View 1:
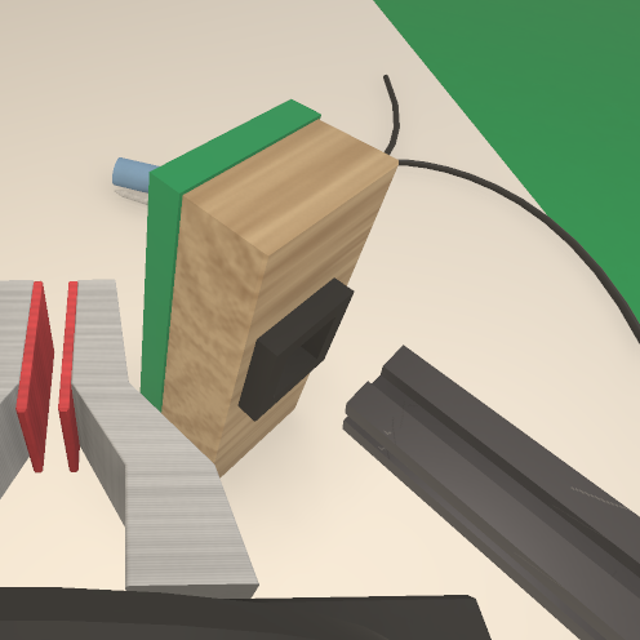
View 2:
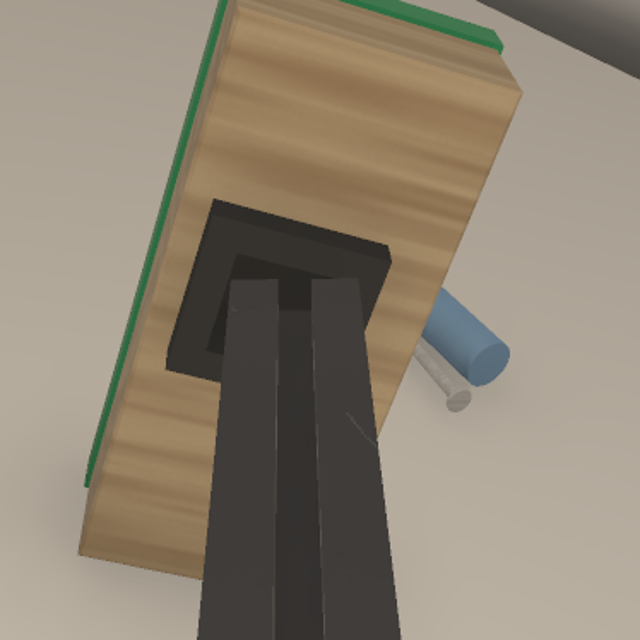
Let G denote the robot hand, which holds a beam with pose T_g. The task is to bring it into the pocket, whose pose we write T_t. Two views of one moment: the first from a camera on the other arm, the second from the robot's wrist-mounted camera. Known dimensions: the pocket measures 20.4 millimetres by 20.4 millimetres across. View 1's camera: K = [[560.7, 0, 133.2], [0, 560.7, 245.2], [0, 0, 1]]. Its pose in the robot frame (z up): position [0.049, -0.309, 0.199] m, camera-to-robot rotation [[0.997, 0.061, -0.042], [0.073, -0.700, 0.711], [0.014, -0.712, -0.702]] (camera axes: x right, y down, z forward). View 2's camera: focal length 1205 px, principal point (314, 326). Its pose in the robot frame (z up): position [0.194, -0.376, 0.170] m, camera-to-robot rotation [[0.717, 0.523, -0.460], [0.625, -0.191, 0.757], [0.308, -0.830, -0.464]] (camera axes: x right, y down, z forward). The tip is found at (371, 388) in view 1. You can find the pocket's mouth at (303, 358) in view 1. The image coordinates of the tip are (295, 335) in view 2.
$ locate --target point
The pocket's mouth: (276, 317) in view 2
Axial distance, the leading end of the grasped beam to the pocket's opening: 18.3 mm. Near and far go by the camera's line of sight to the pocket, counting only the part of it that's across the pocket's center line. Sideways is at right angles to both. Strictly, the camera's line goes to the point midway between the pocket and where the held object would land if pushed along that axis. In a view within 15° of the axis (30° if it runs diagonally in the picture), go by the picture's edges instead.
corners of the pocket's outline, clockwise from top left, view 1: (287, 357), (335, 316), (317, 359), (272, 399)
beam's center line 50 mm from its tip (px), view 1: (590, 565)
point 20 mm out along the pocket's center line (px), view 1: (367, 409)
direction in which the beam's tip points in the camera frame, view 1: [-0.61, -0.54, 0.57]
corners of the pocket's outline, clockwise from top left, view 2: (237, 253), (349, 282), (313, 377), (205, 350)
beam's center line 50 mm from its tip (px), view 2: (297, 527)
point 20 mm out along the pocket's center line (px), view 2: (280, 378)
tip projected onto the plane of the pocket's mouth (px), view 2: (290, 281)
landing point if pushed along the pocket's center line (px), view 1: (310, 341)
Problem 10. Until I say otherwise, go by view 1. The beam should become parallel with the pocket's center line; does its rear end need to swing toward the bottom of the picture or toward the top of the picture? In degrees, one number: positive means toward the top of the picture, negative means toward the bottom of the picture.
1
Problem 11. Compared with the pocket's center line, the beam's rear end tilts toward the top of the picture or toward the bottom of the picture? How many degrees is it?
down, 1 degree
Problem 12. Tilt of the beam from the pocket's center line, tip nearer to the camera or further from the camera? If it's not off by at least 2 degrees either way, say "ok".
further
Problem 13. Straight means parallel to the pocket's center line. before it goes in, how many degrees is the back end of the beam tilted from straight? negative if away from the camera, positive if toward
+3°
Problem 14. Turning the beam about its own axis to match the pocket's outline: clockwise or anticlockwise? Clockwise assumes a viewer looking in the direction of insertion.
clockwise
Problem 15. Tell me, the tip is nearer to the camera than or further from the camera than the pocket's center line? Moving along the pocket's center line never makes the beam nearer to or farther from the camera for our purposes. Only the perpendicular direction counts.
nearer
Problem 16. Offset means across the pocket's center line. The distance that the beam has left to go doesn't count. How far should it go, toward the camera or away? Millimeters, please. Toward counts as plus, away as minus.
-6 mm
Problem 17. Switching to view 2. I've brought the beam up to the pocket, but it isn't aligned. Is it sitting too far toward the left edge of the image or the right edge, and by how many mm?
The right edge, 3 mm
